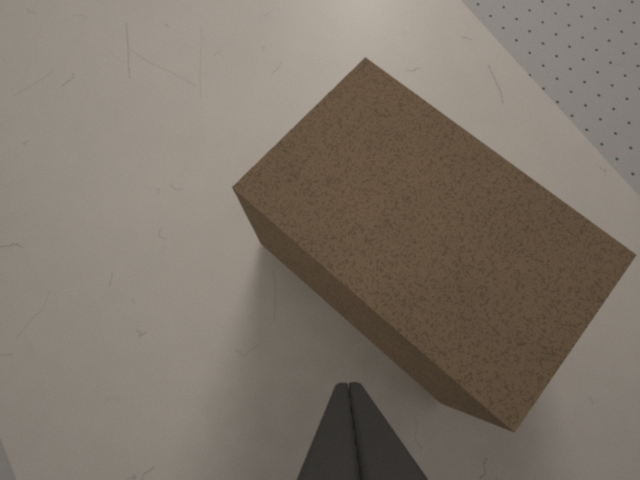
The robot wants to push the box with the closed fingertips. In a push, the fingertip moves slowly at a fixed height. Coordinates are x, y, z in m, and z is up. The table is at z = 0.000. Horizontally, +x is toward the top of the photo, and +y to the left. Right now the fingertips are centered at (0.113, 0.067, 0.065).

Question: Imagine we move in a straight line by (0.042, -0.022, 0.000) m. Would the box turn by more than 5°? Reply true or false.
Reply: false

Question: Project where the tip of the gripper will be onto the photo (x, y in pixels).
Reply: (405, 265)

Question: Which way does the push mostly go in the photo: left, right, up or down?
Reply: up
